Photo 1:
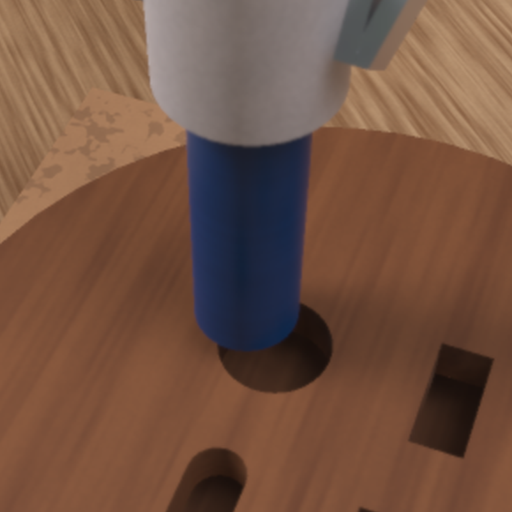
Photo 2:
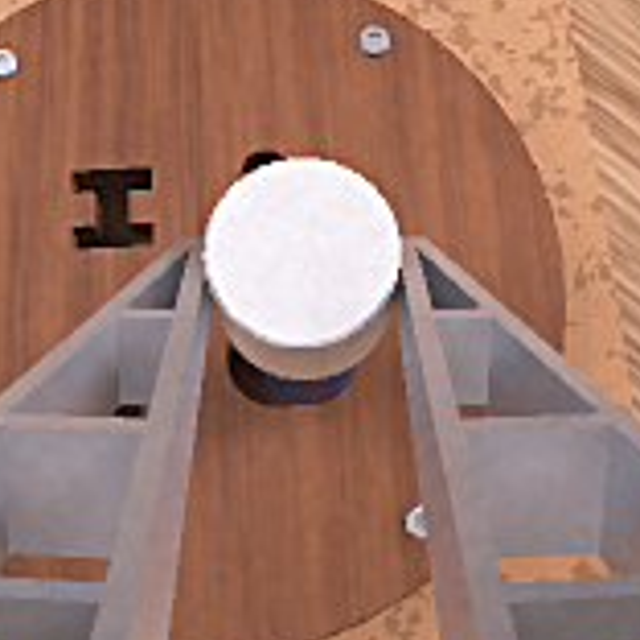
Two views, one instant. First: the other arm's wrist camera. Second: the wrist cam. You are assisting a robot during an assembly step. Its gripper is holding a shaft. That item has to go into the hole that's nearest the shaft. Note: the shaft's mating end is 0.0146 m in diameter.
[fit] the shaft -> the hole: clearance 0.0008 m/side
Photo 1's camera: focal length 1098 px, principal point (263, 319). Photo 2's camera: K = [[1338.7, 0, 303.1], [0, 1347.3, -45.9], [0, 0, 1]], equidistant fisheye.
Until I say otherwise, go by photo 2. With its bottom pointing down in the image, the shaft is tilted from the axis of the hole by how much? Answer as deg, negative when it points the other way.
-1

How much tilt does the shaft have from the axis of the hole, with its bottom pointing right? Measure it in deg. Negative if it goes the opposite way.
+1

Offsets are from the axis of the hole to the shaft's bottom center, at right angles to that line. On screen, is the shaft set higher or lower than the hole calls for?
lower

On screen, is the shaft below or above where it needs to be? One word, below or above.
below
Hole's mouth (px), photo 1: (275, 344)
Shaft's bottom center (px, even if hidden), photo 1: (246, 313)
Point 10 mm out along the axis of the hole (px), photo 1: (275, 301)
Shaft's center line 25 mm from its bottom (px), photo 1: (248, 191)
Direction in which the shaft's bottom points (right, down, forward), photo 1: [-0.02, 0.60, 0.80]
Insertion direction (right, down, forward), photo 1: [0.00, 0.58, 0.81]
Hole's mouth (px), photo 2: (277, 357)
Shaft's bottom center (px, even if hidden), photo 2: (309, 360)
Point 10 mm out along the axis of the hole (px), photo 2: (276, 342)
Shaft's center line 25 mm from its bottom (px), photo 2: (307, 326)
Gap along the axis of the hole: 2.9 mm
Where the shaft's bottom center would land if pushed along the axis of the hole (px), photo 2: (309, 364)
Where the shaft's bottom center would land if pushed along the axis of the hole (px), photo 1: (246, 325)
